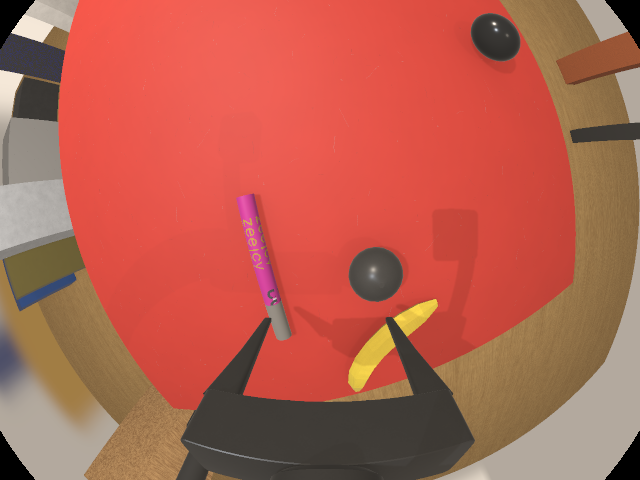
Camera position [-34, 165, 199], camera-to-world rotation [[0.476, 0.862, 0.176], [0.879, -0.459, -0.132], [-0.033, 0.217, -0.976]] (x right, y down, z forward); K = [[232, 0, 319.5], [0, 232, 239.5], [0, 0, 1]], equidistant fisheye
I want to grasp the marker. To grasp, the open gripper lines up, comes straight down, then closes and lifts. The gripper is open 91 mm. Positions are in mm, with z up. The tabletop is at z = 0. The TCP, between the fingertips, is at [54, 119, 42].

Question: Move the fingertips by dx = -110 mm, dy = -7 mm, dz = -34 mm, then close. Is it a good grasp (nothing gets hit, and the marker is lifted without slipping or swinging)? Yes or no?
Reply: Yes

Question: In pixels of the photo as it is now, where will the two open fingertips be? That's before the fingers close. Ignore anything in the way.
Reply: [212, 201] and [313, 196]
